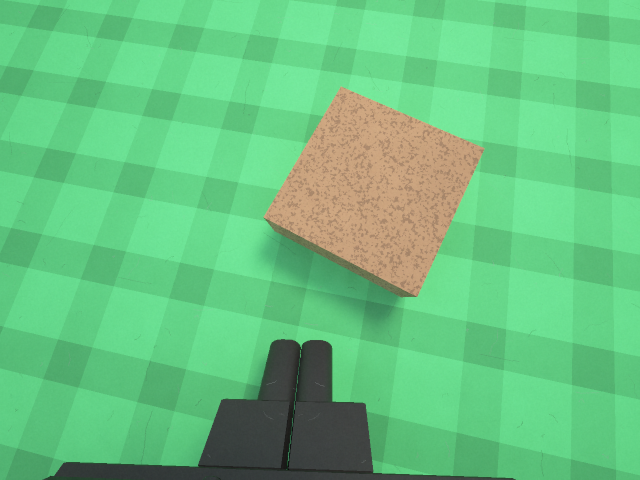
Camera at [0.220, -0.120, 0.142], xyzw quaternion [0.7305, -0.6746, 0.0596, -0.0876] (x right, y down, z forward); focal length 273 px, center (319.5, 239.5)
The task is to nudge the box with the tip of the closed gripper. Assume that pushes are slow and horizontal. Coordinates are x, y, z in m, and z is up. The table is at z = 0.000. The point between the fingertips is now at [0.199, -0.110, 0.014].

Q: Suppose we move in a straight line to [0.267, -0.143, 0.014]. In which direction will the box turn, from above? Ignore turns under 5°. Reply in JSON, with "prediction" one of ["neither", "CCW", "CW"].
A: {"prediction": "CCW"}

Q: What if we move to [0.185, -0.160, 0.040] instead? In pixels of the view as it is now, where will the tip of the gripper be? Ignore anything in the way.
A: [441, 415]

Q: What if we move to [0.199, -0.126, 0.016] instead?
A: [339, 349]
